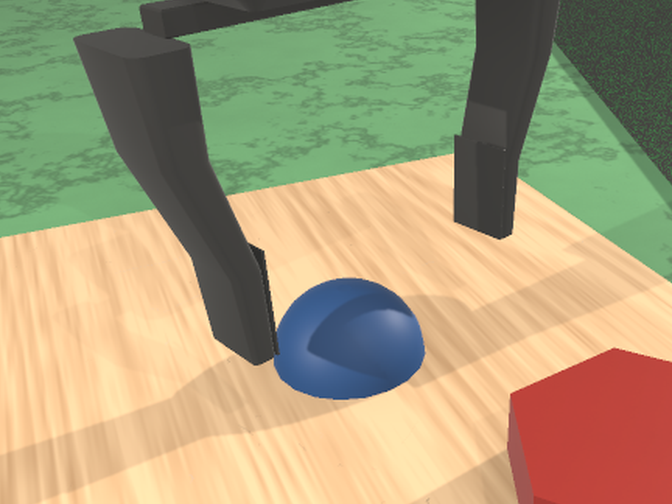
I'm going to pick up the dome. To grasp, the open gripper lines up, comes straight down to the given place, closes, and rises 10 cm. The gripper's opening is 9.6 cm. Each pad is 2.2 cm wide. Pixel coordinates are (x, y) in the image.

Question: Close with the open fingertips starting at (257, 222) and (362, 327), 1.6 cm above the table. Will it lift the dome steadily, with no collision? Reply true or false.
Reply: false
